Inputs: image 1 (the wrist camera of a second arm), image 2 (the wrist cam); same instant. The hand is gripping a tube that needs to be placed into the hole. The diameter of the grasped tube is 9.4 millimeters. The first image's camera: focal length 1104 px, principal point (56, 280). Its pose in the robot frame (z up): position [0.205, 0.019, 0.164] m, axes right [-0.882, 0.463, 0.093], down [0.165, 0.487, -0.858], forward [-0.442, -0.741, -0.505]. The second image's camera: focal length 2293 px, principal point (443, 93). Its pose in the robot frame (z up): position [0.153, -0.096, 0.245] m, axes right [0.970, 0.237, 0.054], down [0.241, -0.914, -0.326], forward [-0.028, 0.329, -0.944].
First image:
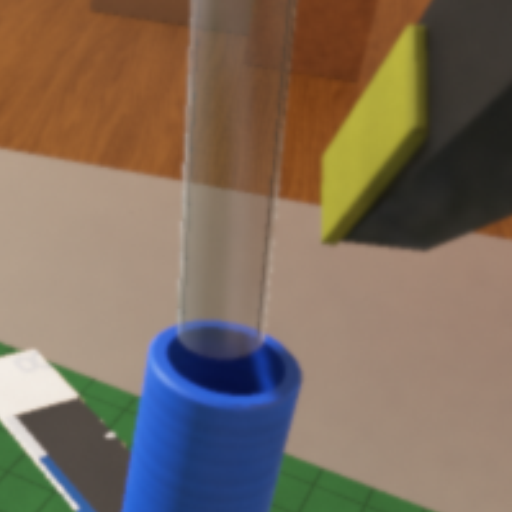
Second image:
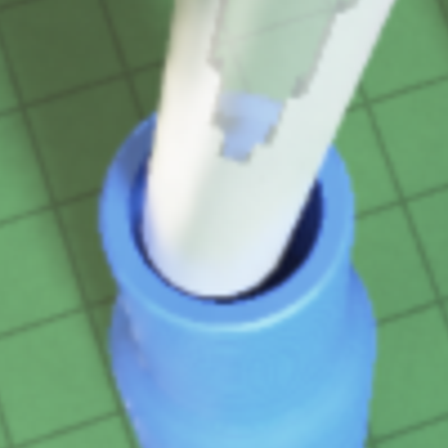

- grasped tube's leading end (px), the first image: (220, 333)
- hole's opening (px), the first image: (225, 359)
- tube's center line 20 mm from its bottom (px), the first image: (232, 167)
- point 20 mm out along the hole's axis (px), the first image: (260, 194)
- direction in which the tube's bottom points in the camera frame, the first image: [0.02, 0.85, 0.53]
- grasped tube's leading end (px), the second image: (214, 225)
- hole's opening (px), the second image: (226, 208)
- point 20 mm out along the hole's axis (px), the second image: (214, 112)
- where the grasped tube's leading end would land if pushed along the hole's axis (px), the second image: (216, 234)
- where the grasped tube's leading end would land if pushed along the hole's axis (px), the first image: (217, 350)
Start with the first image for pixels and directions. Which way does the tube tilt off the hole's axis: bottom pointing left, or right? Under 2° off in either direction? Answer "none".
right
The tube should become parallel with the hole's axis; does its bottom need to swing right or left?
left
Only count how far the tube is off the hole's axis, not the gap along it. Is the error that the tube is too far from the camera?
Yes
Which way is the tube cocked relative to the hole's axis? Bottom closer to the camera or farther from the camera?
farther
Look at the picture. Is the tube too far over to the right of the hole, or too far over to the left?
left
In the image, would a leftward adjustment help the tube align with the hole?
No
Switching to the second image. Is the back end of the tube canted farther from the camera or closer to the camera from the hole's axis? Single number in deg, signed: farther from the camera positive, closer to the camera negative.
-4
